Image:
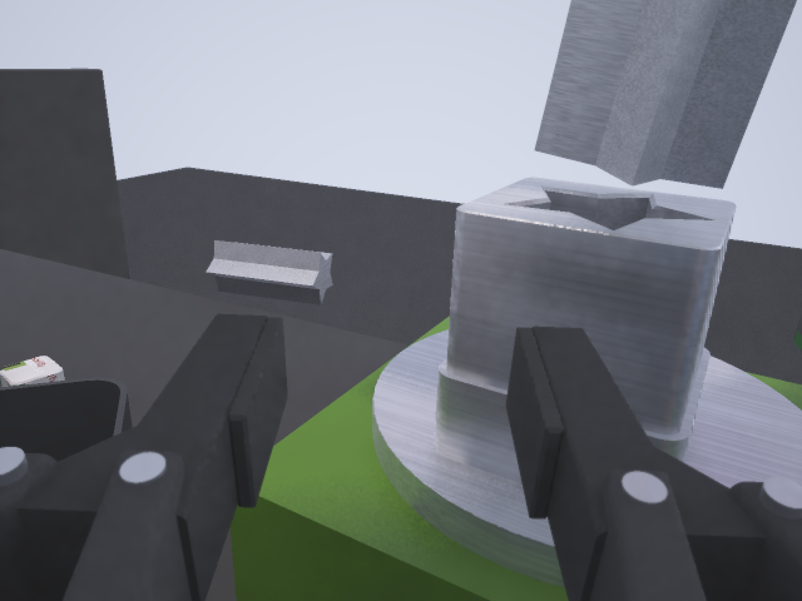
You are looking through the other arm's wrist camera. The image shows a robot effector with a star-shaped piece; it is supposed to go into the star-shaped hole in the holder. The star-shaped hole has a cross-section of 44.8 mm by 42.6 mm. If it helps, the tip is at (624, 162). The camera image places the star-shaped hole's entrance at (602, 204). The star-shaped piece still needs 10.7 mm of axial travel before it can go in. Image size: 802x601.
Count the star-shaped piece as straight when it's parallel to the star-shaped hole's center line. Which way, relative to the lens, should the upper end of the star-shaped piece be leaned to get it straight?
Away from the lens

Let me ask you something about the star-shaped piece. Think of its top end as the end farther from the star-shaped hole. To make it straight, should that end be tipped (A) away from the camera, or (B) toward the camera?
A

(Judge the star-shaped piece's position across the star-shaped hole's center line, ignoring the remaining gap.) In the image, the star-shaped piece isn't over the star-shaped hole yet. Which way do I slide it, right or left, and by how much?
Left, 3.4 mm

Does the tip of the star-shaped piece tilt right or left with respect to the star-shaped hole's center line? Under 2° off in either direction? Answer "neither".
Left

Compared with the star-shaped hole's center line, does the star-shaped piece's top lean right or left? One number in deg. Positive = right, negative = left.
8.1
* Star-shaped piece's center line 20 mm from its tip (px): (651, 75)
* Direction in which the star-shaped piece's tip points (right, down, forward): [-0.15, 0.88, 0.45]
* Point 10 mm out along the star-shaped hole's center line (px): (609, 163)
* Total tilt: 8.8°
